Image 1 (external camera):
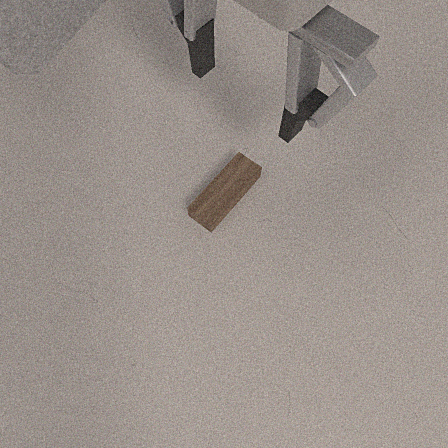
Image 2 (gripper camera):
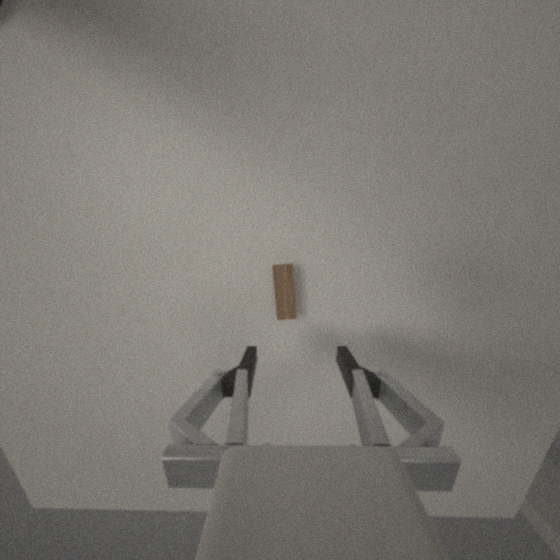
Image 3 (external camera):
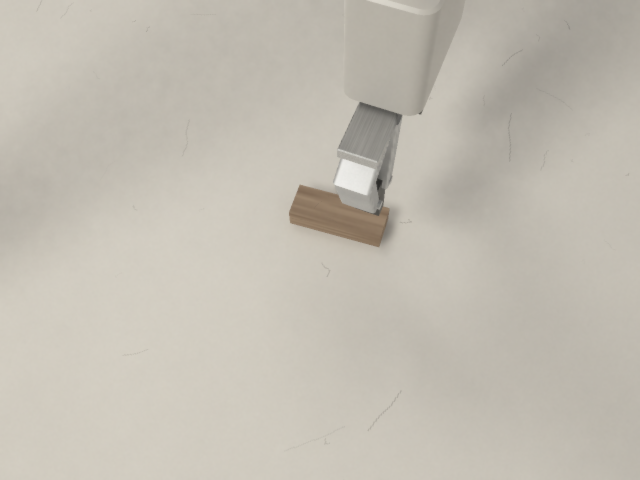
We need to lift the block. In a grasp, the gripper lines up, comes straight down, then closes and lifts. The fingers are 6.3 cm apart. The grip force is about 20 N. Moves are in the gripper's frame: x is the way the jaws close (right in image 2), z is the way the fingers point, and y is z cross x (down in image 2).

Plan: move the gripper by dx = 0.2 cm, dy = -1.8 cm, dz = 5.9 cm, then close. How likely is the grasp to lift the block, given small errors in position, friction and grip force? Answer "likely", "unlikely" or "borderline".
unlikely
